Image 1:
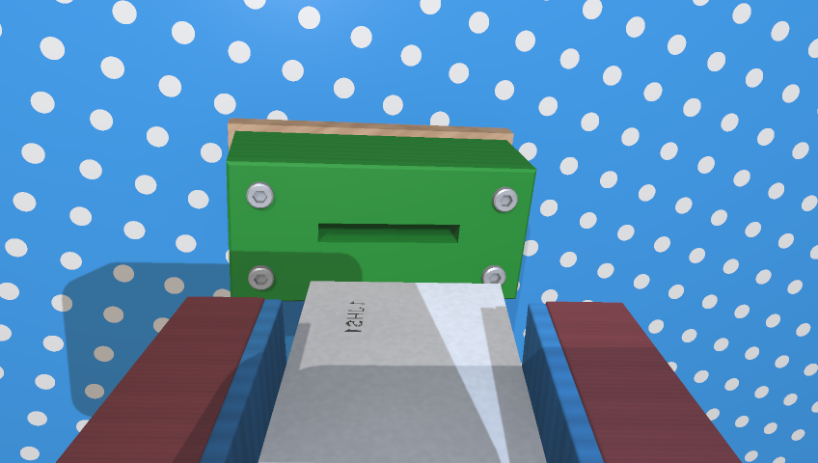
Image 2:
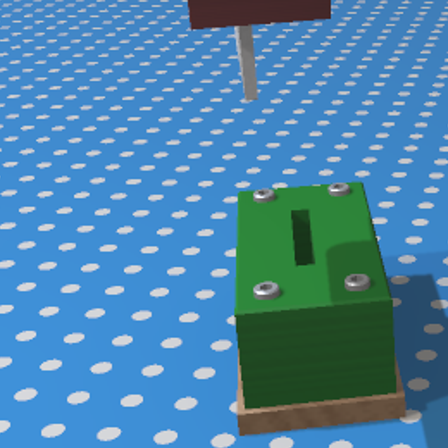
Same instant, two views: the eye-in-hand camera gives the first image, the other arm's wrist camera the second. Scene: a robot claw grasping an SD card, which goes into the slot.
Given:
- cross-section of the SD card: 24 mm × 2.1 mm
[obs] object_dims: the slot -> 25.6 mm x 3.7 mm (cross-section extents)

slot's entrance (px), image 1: (389, 233)
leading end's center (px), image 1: (405, 288)
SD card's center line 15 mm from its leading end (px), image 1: (404, 357)
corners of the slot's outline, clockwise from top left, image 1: (318, 223), (460, 224), (457, 243), (317, 242)
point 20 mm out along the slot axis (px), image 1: (406, 286)
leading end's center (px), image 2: (246, 70)
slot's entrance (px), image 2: (302, 235)
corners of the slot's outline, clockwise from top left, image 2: (290, 210), (308, 209), (315, 264), (295, 266)
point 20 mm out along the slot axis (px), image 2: (294, 138)
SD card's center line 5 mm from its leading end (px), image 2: (244, 44)
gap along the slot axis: 34.4 mm
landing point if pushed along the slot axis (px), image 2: (263, 246)
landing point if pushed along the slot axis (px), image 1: (375, 193)

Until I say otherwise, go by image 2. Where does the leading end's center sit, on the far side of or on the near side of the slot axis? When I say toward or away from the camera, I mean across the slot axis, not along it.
near side

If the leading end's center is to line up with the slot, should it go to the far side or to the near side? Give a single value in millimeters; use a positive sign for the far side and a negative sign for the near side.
+2.9

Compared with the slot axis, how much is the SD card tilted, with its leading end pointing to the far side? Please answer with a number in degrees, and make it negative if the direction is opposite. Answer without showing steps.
+9

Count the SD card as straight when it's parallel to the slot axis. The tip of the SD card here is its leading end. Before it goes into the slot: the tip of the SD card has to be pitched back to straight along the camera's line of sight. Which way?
Toward the lens

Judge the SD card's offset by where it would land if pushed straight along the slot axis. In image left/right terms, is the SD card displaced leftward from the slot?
Yes

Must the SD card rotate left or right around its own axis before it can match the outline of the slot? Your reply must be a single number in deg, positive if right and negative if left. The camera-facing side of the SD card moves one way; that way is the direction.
-4

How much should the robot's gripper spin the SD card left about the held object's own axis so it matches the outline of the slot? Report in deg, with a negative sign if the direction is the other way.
+4

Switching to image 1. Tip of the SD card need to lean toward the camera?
Yes

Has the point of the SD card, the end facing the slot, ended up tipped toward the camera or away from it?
Away from it

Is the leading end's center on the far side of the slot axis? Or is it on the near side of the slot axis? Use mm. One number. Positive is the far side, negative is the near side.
-8.2
